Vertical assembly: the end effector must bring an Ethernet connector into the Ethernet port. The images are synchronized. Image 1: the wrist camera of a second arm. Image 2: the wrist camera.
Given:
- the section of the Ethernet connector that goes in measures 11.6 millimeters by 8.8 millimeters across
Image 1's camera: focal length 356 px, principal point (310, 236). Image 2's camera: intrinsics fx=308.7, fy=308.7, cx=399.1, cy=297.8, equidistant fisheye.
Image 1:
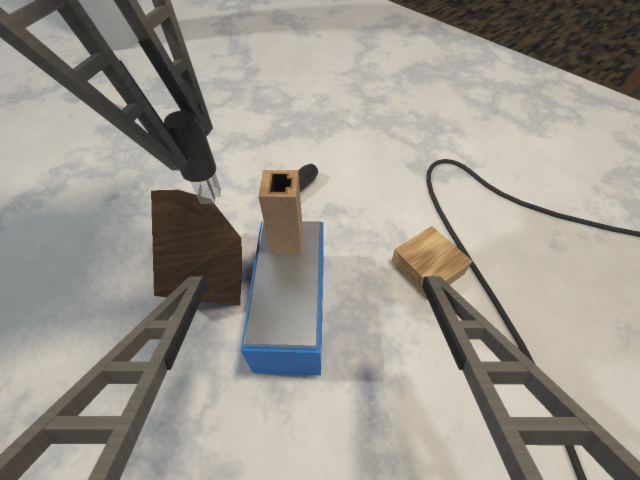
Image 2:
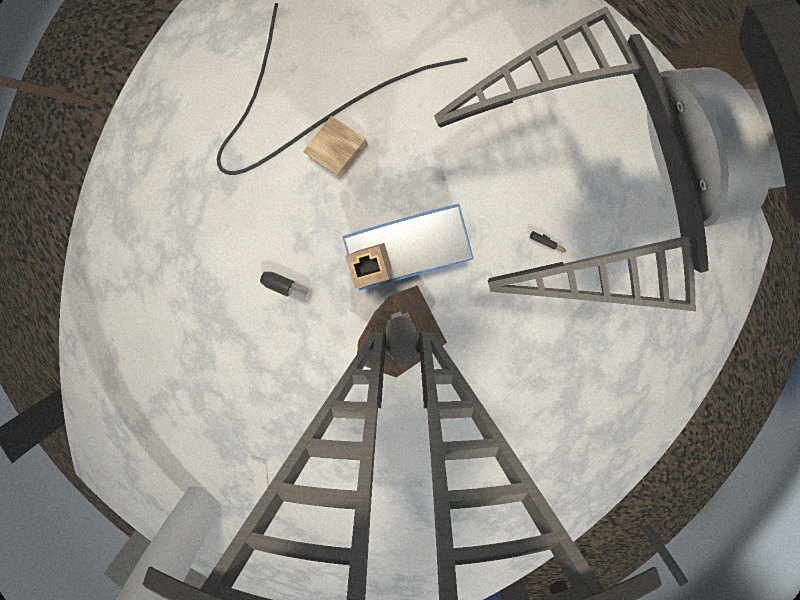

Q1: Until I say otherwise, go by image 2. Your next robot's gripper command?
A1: Tilt the Ethernet connector's tail end 2.4° to the left, pivoting on its tip. Roll it 6.8° clockwise, as seen from its tail end. Move the Ethernet connector 16.5 mm to the left and 28.2 mm toward the top of the picture. Then slide it straight in.
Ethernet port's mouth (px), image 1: (278, 182)
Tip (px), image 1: (208, 194)
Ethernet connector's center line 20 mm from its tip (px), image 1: (196, 162)
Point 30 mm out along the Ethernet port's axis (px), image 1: (271, 129)
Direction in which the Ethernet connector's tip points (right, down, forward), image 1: [0.03, 0.56, 0.83]
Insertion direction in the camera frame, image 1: [0.03, 0.60, 0.80]
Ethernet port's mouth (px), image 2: (366, 267)
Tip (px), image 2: (399, 322)
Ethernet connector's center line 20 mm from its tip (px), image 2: (401, 334)
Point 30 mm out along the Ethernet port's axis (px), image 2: (358, 276)
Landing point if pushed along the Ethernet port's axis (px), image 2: (399, 322)
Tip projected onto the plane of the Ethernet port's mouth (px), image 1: (208, 194)
